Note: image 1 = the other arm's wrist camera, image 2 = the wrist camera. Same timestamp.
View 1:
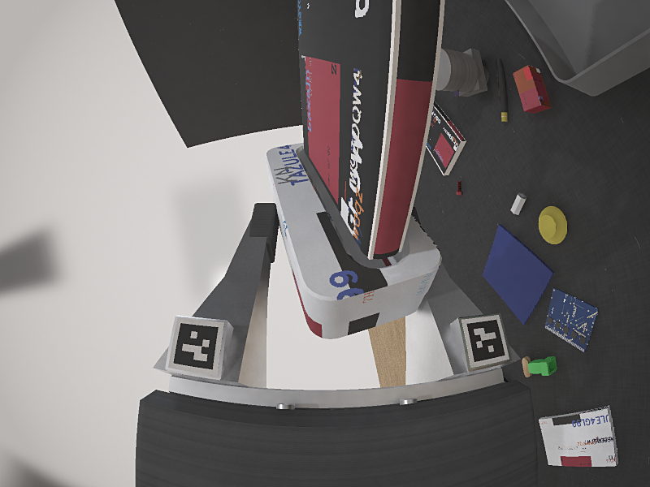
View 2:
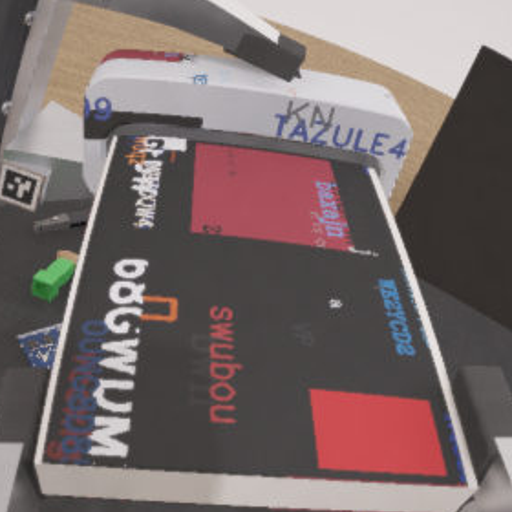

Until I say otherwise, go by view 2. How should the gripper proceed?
It's lined up and straight, so guide it straight in.
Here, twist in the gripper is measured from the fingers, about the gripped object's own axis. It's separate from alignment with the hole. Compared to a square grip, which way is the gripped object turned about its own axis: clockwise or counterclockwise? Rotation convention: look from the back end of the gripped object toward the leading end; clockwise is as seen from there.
clockwise
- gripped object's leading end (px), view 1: [340, 185]
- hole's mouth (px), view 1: [339, 185]
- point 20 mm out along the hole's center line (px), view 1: [340, 140]
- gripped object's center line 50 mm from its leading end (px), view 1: [342, 59]
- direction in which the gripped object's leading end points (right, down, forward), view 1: [0.01, 0.71, 0.70]
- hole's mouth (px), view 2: [246, 162]
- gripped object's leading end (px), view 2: [243, 163]
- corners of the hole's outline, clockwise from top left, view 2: [106, 125], [386, 161], [370, 205], [105, 174]
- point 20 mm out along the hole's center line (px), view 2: [248, 195]
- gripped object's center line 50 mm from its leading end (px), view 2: [249, 258]
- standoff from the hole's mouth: 0.3 mm
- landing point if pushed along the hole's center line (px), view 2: [243, 162]
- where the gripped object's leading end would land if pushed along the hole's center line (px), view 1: [340, 186]
